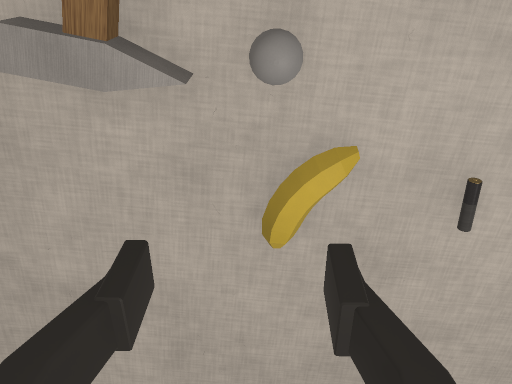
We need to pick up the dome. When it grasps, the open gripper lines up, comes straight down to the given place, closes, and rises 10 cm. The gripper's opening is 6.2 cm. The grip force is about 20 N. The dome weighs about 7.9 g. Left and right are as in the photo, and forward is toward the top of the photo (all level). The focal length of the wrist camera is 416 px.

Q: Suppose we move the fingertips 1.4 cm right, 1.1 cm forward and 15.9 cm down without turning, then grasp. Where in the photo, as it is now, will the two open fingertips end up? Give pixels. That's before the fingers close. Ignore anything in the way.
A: (228, 105) and (319, 105)

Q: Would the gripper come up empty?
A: Yes

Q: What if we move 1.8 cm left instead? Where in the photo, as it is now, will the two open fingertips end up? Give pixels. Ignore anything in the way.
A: (103, 263) and (275, 266)

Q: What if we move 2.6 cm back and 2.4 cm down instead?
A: (172, 277) and (313, 280)

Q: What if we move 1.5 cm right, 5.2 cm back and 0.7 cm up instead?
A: (201, 379) and (356, 383)

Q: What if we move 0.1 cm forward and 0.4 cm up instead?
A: (148, 270) and (326, 274)

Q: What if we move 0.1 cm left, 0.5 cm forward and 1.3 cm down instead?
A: (155, 232) and (318, 235)

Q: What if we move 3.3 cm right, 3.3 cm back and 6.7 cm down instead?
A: (252, 236) and (369, 238)

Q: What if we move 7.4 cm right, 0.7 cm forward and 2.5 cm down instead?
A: (349, 213) and (507, 215)

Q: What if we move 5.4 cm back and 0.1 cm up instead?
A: (166, 368) and (315, 372)
